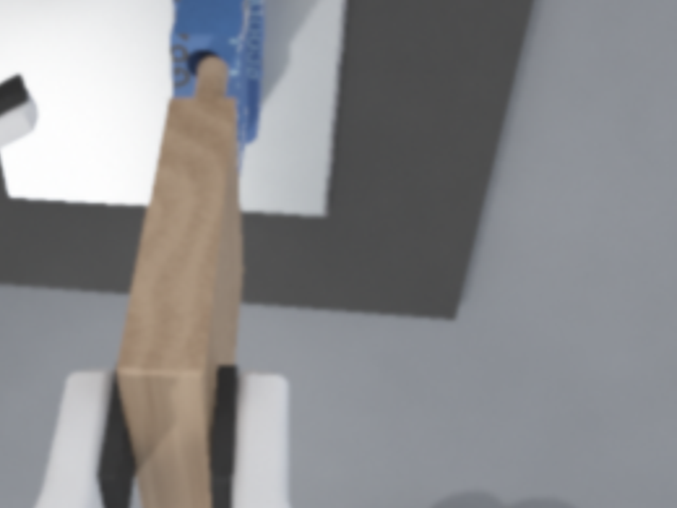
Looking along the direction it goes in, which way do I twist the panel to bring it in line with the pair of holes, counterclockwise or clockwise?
Twist it 2° clockwise.
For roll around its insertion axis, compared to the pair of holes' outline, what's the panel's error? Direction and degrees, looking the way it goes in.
Counterclockwise 2°
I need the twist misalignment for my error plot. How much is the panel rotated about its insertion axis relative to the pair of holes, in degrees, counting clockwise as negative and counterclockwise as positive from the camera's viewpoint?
2°
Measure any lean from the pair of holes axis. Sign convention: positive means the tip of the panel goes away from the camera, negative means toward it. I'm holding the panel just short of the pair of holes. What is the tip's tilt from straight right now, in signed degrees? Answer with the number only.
2
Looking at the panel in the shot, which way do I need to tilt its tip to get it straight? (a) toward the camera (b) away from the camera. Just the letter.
a
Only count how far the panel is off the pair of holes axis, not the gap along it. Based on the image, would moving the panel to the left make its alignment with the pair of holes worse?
No
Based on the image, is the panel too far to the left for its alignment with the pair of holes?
No
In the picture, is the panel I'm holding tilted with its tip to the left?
Yes
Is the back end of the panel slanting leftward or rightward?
It slants rightward.
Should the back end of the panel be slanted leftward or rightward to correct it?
It should be slanted leftward.
